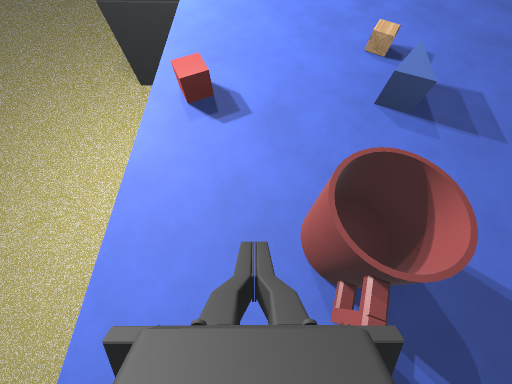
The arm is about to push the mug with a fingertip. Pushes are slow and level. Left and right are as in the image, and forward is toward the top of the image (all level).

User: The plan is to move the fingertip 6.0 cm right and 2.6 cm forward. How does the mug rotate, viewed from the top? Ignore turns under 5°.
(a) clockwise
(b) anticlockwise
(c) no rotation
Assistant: a

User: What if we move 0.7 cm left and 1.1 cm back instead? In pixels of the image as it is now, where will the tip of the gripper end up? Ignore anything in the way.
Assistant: [242, 272]

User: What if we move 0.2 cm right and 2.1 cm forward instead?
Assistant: [258, 219]

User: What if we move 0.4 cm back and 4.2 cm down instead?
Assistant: [254, 268]
